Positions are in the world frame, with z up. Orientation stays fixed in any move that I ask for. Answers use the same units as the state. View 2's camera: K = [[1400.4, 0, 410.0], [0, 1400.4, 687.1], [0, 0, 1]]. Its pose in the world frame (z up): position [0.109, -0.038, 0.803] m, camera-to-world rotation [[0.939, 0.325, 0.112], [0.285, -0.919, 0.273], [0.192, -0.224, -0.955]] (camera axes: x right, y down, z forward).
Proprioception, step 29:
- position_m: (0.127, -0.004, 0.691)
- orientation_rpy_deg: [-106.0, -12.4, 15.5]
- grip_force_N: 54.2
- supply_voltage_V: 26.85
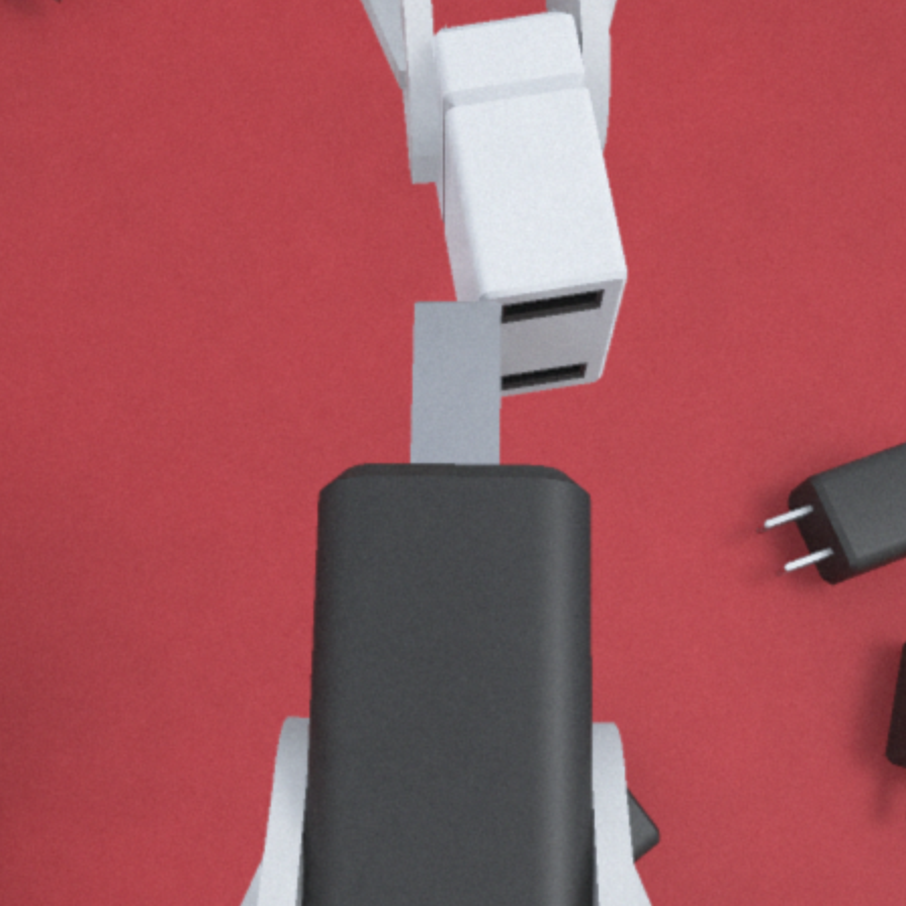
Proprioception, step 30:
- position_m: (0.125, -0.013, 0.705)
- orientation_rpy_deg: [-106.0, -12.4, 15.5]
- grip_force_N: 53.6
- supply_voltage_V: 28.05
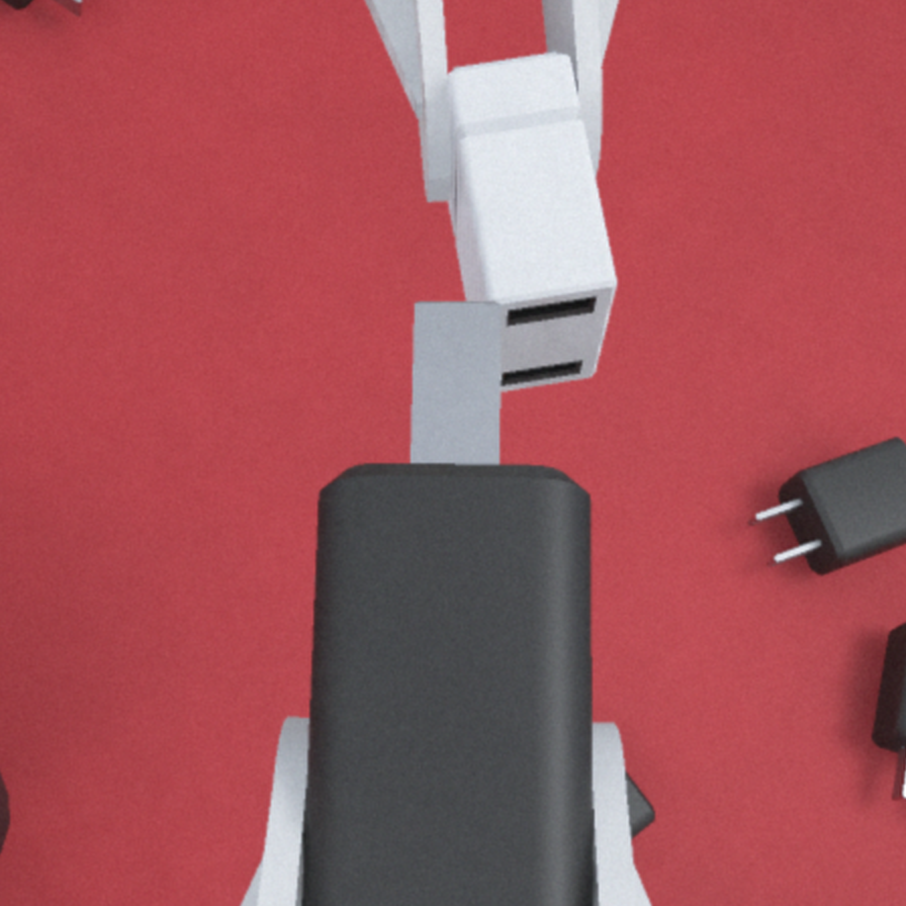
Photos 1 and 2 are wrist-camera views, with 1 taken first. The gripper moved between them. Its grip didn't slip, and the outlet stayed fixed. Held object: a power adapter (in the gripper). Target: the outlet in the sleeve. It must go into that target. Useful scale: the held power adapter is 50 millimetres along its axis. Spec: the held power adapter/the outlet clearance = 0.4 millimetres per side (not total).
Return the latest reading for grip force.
53.6 N
